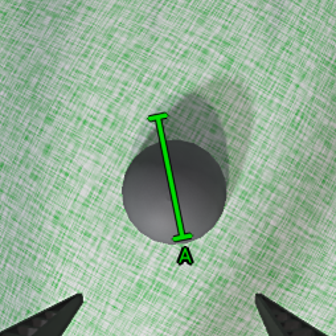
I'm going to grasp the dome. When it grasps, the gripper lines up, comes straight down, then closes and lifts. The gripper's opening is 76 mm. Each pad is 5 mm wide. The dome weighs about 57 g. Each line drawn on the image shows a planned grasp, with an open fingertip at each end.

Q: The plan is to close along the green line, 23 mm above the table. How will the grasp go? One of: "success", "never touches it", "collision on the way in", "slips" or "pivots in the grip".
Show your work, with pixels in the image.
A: Open fingertips: (157, 117) and (182, 237)
Way in: a finger hits the dome at (183, 237).
Answer: collision on the way in
